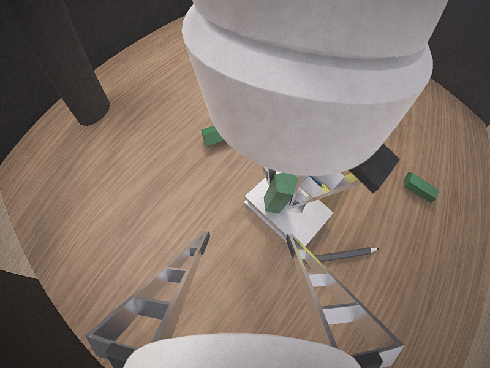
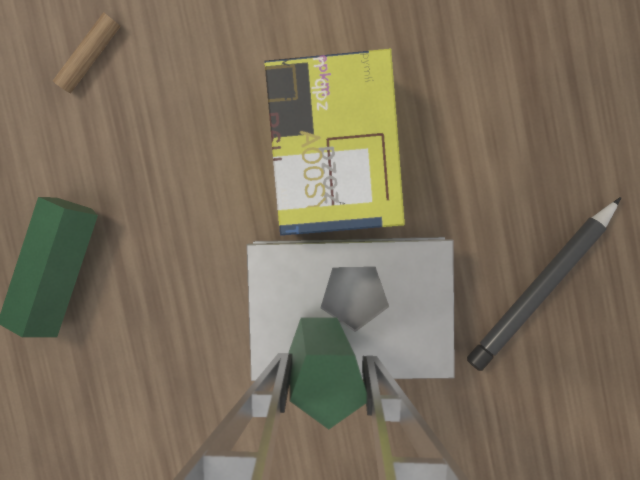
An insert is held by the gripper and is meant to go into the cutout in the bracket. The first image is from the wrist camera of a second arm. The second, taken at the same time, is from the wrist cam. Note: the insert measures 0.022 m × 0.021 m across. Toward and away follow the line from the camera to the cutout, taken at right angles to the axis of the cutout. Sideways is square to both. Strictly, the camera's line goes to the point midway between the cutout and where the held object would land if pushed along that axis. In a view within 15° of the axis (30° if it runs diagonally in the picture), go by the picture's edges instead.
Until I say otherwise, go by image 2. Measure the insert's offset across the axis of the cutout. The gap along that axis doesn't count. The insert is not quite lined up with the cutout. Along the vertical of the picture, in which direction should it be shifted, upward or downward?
Upward

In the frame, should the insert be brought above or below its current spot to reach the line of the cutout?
Above

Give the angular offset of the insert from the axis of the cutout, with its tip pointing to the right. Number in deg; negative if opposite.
-5

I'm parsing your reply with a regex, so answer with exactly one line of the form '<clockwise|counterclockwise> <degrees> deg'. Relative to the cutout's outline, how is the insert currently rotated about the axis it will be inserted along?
clockwise 3 deg

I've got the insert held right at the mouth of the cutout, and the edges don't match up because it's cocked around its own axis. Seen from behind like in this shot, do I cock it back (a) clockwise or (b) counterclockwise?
b

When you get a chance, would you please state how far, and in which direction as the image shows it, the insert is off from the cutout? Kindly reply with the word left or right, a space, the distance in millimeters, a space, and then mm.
left 13 mm
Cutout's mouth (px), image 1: [295, 201]
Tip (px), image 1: [273, 203]
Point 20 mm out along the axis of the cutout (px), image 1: [299, 193]
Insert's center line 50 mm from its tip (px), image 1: [286, 183]
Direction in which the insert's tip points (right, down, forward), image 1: [-0.09, 0.39, 0.92]
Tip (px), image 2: [318, 342]
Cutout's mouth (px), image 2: [354, 296]
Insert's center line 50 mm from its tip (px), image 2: [329, 386]
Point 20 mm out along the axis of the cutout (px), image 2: [356, 306]
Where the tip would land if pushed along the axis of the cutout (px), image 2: [318, 341]
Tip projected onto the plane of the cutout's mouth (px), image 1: [273, 203]
